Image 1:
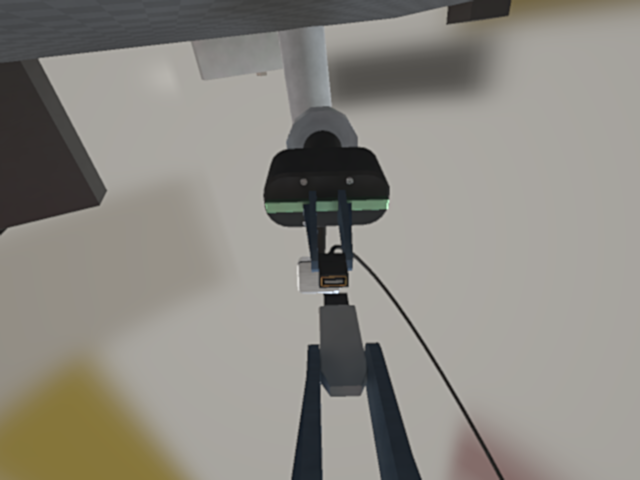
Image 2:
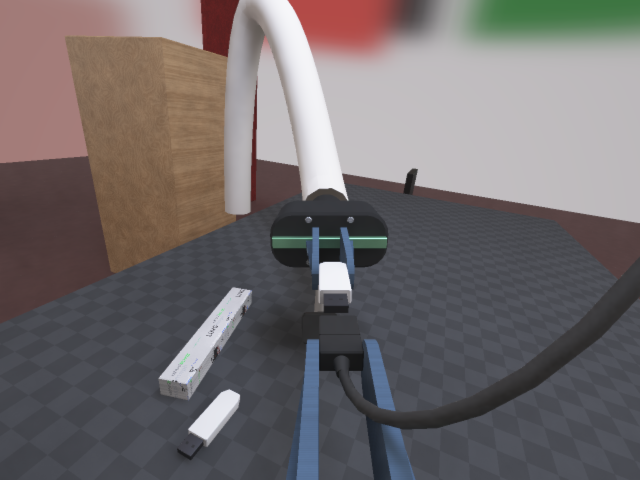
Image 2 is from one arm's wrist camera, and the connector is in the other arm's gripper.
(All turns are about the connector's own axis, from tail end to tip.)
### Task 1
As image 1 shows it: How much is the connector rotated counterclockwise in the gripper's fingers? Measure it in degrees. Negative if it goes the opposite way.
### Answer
0

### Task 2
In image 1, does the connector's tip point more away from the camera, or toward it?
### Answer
away
